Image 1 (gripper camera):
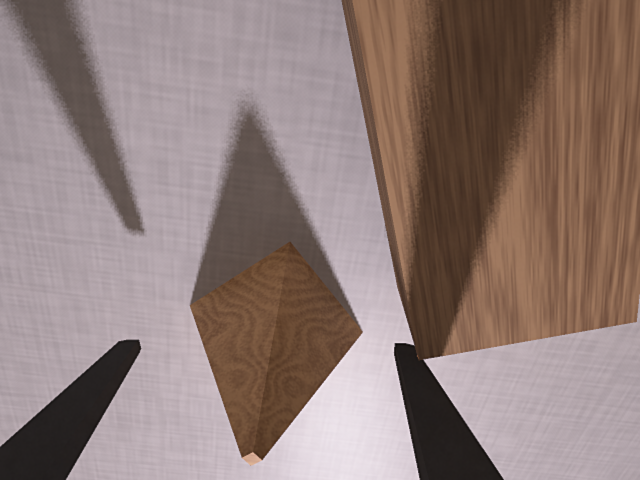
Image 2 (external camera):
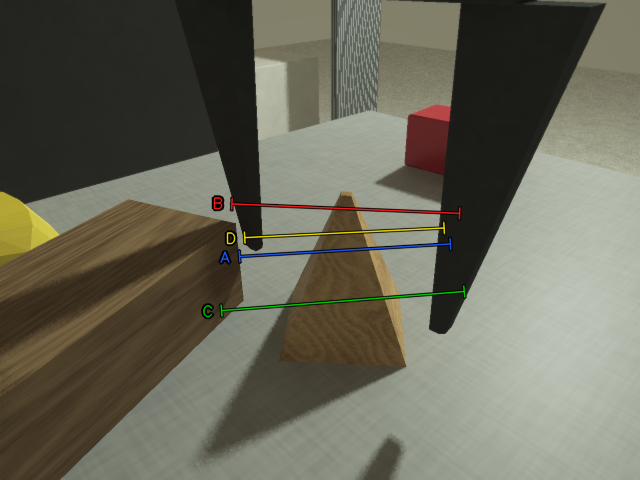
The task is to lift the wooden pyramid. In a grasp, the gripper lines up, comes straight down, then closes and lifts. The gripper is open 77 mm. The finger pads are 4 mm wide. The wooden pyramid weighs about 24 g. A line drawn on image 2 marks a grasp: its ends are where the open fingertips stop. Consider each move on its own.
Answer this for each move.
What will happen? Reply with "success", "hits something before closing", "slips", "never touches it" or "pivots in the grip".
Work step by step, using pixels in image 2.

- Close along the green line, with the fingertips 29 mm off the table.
Open fingertips: [221, 310] and [464, 291]
Way in: clear.
Between the pads: nothing. They close 10 mm to the side of it.
Answer: never touches it

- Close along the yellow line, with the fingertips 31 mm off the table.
Open fingertips: [244, 237] and [444, 227]
Way in: a finger hits the block at [232, 226].
Answer: hits something before closing
